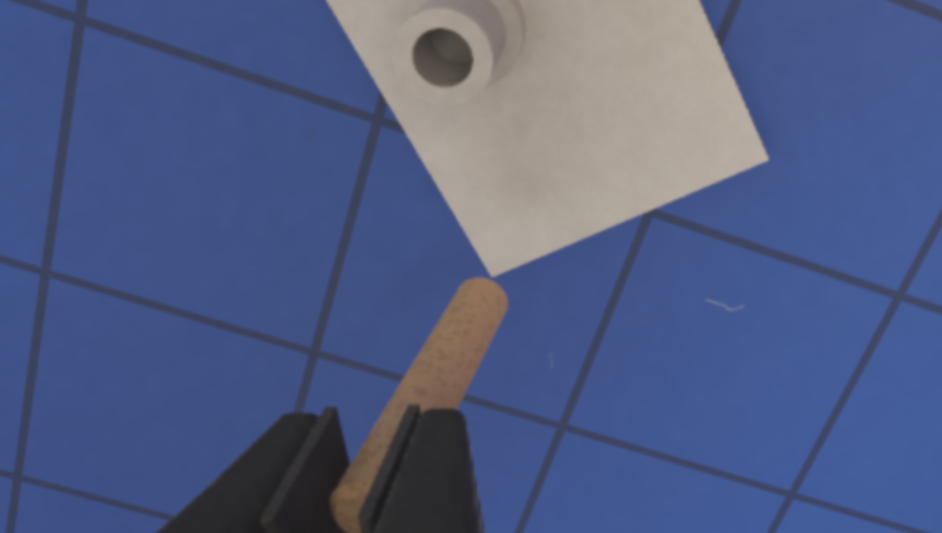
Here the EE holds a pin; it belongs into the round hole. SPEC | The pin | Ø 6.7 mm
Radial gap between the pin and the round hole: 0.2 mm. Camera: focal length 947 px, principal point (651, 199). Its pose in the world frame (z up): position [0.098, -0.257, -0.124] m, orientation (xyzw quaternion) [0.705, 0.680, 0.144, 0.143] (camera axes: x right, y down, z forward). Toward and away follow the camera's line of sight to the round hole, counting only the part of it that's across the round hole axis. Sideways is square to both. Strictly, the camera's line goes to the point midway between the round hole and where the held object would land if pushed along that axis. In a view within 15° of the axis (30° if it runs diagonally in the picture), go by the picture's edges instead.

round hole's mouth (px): (442, 58)
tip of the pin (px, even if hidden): (484, 296)
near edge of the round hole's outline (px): (453, 30)
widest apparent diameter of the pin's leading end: 37 px
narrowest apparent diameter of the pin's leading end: 31 px
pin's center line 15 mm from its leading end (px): (447, 363)
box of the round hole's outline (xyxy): [412, 27, 473, 87]
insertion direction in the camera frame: [-0.01, -0.40, 0.92]
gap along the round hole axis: 0.05 cm
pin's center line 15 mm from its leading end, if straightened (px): (464, 361)
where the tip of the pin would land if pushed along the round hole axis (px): (484, 295)
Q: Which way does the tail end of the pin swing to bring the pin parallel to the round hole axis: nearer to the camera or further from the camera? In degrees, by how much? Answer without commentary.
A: 5 degrees nearer
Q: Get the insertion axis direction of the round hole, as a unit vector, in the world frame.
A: [0.00, 0.00, -1.00]
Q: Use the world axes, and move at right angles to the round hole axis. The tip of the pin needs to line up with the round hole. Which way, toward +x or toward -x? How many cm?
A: 3.13 cm -x
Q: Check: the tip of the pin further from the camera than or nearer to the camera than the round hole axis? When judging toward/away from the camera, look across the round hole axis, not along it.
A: further
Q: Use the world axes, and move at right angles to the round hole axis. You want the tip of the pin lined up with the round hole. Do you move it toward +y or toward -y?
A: -y
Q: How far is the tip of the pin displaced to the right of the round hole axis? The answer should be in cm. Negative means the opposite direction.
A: 1.63
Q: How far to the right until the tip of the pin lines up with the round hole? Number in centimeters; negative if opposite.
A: -1.63
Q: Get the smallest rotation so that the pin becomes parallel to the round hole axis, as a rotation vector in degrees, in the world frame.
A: [-8, -1, 0]
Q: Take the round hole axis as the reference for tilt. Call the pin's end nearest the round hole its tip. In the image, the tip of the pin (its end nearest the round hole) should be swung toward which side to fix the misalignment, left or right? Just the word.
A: left
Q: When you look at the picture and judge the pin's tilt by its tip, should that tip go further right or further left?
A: The tip should go further left.
